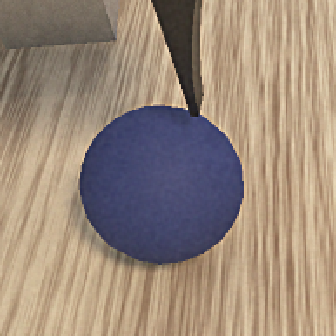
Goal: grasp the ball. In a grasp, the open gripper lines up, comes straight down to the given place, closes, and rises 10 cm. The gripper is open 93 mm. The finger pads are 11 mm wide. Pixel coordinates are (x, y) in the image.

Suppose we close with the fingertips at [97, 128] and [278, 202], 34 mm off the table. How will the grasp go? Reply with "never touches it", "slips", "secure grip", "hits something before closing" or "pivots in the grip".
secure grip
